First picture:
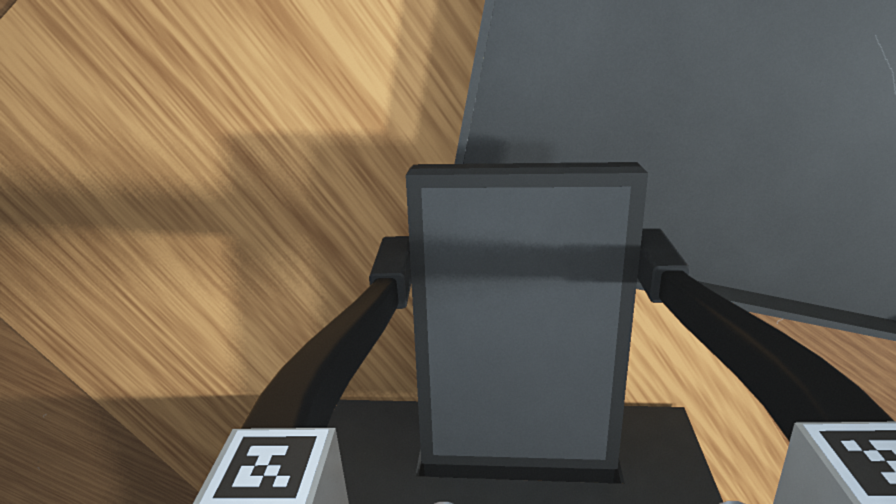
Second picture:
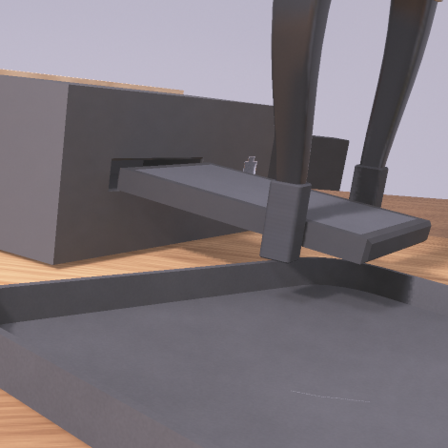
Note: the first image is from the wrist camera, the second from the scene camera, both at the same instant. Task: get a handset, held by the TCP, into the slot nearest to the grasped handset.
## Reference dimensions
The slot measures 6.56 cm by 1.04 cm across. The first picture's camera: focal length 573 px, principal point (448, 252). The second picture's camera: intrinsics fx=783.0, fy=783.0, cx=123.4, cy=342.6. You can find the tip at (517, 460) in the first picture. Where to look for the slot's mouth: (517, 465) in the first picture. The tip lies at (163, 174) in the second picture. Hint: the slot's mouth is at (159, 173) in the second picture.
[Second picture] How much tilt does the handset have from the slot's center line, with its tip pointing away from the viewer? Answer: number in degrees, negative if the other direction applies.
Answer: 1
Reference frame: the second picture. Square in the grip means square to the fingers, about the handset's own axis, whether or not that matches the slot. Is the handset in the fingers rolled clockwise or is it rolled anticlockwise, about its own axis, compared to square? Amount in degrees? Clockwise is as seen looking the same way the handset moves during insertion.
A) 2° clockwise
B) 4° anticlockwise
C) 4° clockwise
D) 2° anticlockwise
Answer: A
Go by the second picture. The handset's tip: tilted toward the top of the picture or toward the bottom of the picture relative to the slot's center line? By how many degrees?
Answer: up, 4°
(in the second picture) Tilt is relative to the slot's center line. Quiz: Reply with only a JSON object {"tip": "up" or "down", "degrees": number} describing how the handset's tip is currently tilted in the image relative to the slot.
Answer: {"tip": "up", "degrees": 4}
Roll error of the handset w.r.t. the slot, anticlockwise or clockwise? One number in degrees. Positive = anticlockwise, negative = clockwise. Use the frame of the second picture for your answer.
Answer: 1
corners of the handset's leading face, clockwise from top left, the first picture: (427, 452), (608, 457), (611, 469), (426, 463)
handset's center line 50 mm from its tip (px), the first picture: (520, 328)
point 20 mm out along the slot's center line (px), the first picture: (517, 419)
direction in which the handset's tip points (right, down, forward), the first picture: [0.03, 0.93, 0.37]
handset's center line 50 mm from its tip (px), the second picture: (272, 205)
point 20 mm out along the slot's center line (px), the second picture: (201, 181)
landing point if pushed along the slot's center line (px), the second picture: (159, 173)
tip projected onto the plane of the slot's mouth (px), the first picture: (517, 465)
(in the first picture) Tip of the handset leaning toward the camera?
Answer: Yes
